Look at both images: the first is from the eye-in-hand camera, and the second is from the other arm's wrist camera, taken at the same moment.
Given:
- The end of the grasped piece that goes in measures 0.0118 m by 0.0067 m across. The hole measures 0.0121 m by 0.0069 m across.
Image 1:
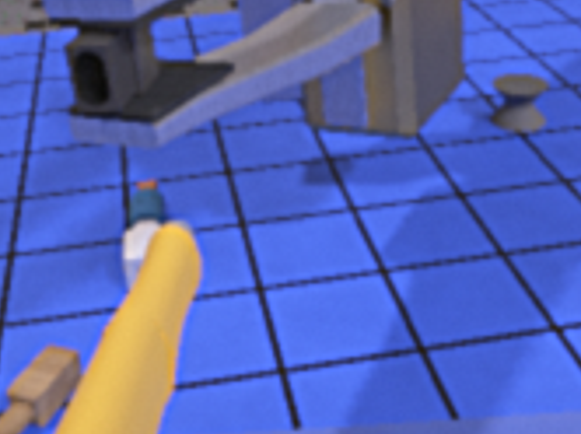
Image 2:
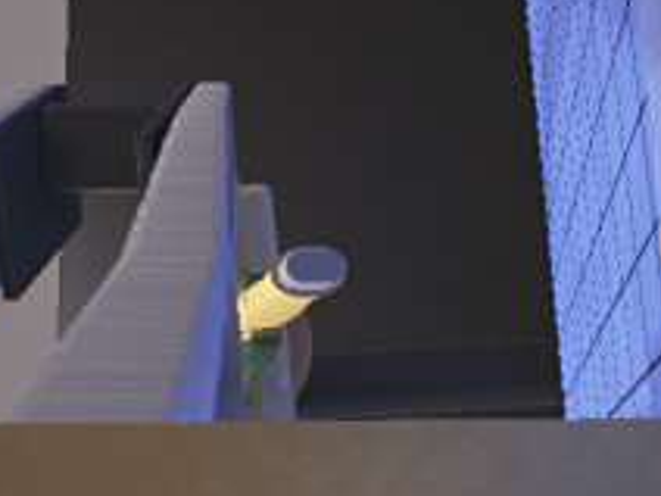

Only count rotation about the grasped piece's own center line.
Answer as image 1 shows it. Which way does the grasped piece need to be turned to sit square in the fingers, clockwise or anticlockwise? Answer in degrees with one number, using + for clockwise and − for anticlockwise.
5.5
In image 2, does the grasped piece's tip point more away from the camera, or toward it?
Toward
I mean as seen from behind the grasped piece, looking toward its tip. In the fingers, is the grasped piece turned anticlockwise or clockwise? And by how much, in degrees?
Anticlockwise, 5.5°
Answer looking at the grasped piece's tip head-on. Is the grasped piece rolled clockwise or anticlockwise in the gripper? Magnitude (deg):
Clockwise, 5.5°
